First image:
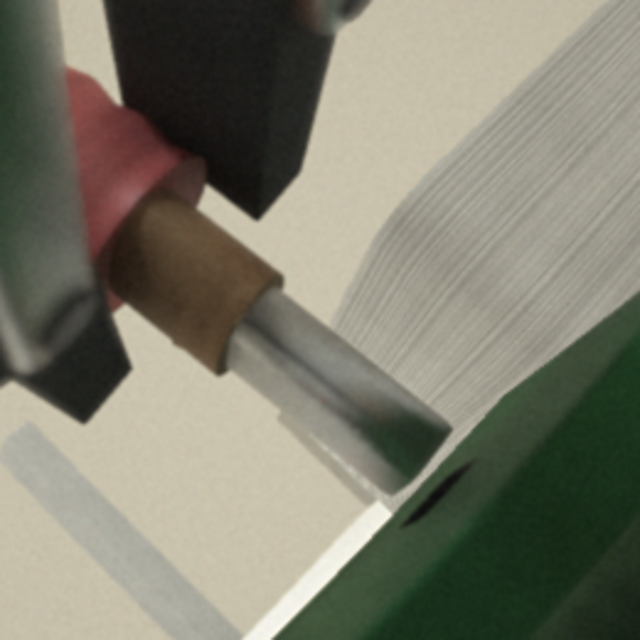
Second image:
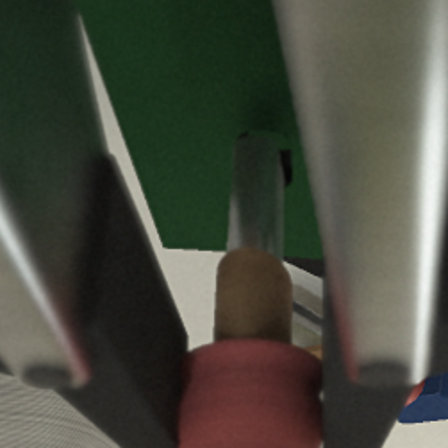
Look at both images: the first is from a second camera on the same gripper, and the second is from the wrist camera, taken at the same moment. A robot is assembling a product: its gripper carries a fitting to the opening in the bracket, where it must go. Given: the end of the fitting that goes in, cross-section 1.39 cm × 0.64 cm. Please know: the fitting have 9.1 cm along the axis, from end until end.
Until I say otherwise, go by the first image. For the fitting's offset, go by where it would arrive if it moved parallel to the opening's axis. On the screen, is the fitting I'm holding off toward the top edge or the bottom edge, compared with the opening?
top
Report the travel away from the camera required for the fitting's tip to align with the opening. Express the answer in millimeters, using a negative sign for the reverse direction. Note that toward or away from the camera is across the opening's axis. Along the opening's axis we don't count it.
4
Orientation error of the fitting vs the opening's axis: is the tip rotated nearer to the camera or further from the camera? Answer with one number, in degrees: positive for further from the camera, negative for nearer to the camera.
1.2
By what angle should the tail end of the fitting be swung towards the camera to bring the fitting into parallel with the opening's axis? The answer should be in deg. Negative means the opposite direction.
-1.2
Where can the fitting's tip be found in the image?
[421, 464]
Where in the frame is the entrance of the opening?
[436, 494]
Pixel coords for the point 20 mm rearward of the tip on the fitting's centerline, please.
[252, 330]
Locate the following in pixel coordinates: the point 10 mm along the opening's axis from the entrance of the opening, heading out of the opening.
[362, 422]
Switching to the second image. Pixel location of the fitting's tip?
[259, 162]
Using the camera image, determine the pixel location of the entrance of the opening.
[265, 160]
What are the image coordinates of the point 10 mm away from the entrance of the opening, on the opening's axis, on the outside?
[257, 214]
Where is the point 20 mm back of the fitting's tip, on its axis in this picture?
[255, 280]
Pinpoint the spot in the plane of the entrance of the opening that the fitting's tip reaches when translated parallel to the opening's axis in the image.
[262, 144]
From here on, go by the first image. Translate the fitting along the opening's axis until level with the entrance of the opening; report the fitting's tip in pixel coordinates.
[447, 488]
